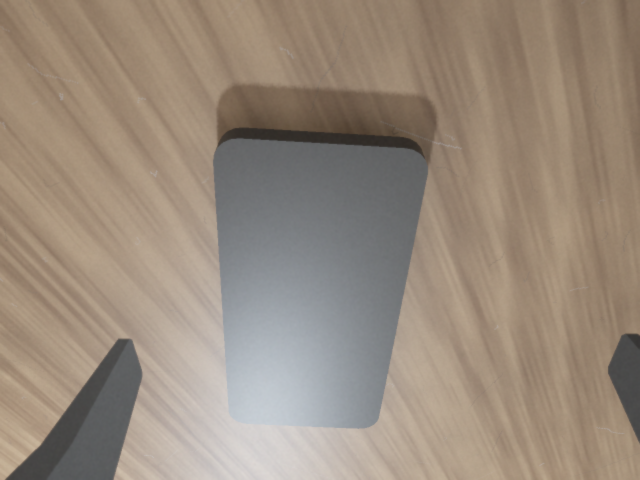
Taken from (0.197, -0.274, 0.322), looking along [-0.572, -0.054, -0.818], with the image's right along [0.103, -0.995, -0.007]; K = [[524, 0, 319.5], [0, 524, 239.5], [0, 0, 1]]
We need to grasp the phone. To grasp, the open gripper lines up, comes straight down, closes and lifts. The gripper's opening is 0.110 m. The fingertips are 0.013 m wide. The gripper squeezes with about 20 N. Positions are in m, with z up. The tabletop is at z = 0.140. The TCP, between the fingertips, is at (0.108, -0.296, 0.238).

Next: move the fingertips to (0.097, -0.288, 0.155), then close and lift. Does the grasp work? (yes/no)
no

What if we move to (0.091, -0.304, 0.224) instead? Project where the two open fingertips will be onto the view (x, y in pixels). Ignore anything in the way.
(189, 363) and (594, 359)

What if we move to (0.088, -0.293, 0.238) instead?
(134, 409) and (570, 405)

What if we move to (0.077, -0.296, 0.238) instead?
(148, 434) and (565, 431)

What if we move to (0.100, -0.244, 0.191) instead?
(14, 244) and (371, 240)

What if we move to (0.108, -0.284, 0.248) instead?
(66, 389) and (583, 385)
